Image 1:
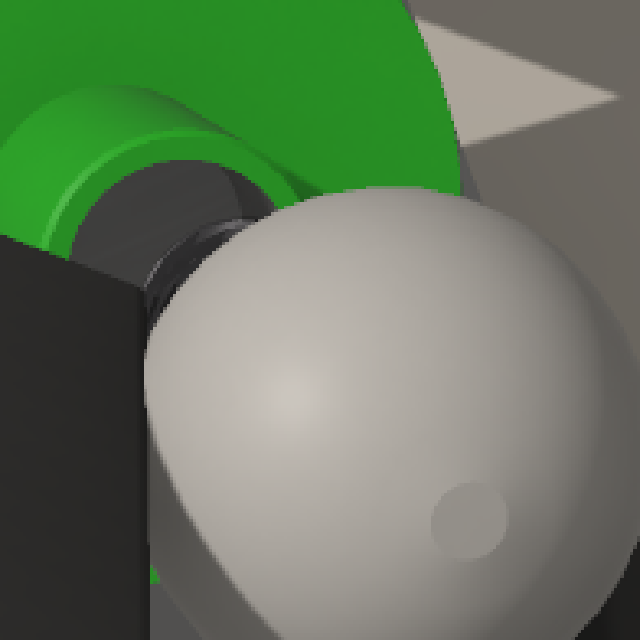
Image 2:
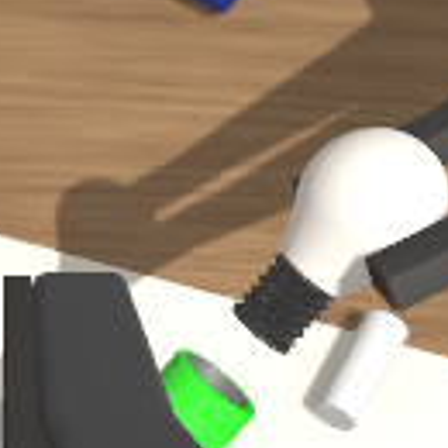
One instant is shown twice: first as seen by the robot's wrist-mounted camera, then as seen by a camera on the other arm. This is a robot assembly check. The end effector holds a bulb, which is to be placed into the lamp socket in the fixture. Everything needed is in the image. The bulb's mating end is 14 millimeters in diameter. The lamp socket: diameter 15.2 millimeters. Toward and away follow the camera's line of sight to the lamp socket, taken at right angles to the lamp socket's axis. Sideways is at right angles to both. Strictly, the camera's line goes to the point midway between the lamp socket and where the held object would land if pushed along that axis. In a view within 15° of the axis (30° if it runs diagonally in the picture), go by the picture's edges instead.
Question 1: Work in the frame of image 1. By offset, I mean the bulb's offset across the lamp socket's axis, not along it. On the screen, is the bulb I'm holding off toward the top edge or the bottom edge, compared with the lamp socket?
bottom

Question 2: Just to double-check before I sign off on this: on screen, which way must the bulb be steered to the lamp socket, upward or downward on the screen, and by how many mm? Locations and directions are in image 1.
Upward, 1 mm

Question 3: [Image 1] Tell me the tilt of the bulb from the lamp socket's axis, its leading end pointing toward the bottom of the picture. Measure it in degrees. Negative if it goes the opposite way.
0.0
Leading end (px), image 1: (240, 324)
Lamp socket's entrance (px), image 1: (181, 275)
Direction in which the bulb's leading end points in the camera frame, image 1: [-0.19, -0.25, 0.95]
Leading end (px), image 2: (258, 331)
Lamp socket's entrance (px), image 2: (217, 380)
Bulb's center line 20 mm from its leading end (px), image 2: (332, 248)
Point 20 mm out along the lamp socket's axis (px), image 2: (288, 300)
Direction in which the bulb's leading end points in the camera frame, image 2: [-0.59, 0.73, 0.35]
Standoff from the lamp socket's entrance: 12 mm
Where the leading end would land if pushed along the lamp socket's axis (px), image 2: (217, 378)
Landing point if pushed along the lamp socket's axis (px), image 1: (195, 286)
